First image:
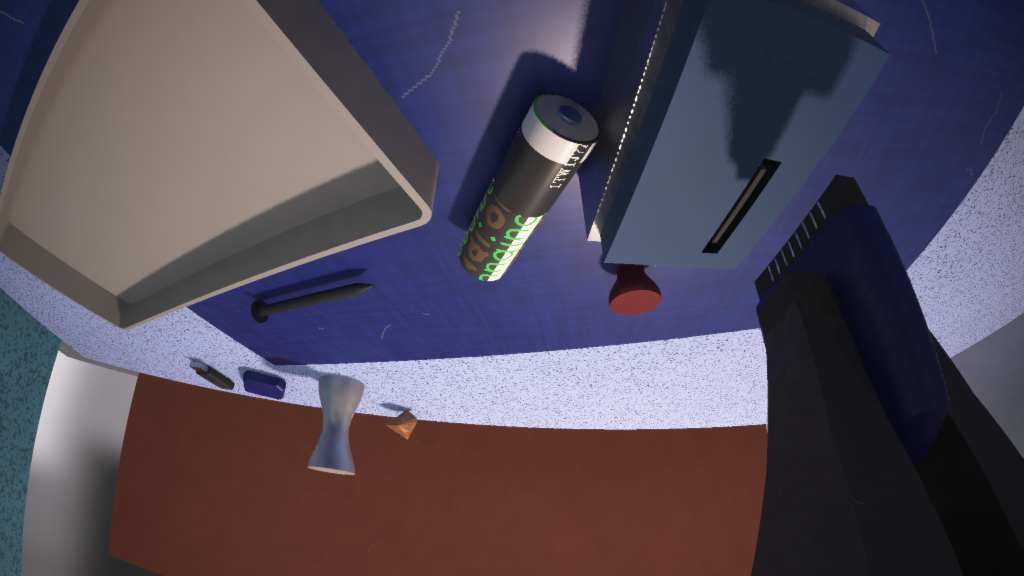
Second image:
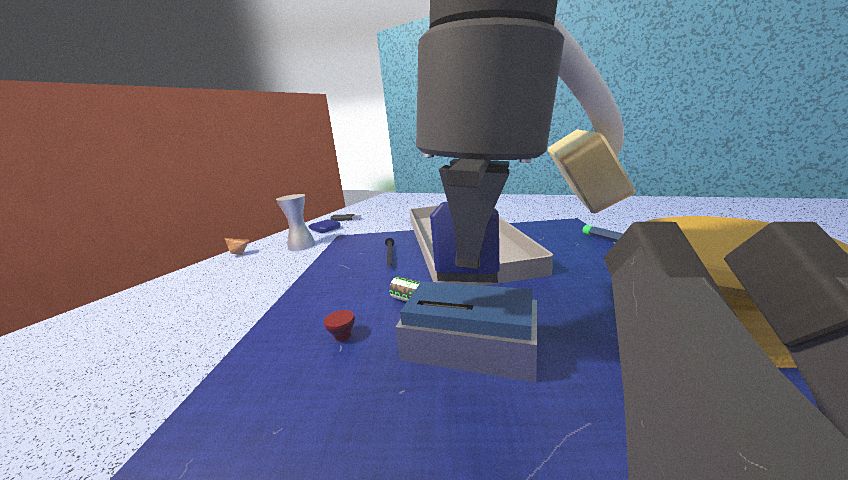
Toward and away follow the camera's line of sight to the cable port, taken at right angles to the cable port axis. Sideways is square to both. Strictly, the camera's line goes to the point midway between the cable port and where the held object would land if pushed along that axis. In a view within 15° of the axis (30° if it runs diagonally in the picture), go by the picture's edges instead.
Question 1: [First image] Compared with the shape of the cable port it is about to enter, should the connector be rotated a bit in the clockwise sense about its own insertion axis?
Yes
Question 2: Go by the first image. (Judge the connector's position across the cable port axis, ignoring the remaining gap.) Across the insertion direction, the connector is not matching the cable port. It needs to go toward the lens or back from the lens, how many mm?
Back from the lens, 10.1 mm.
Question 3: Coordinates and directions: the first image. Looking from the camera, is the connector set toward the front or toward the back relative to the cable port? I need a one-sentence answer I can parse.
It is set toward the front.
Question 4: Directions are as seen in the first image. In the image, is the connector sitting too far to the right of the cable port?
Yes
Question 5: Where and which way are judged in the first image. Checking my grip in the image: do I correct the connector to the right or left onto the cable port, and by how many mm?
Left, 10.7 mm
